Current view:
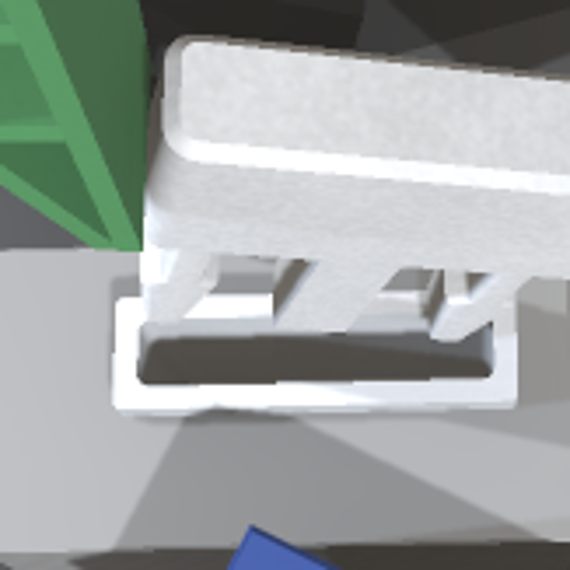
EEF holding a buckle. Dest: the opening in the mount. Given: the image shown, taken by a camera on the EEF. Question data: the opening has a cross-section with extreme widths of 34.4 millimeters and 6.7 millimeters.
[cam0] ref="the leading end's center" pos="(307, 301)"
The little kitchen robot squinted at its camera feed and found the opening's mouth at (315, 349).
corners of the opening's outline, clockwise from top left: (138, 319), (492, 311), (494, 378), (136, 386)
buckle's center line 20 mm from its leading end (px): (357, 233)
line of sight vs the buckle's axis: 20.4°
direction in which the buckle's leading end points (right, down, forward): [-0.28, 0.21, 0.94]
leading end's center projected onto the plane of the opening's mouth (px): (312, 315)
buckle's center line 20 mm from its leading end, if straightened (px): (283, 228)
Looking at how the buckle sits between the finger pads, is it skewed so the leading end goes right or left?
left
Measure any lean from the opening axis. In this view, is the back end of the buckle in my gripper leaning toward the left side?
No
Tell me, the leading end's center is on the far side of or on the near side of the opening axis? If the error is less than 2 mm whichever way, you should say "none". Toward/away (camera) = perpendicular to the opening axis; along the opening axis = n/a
far side
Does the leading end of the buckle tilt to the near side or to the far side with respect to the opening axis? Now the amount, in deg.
6.4° to the far side
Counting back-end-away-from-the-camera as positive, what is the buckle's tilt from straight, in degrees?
-6.4 degrees
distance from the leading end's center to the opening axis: 3.3 mm
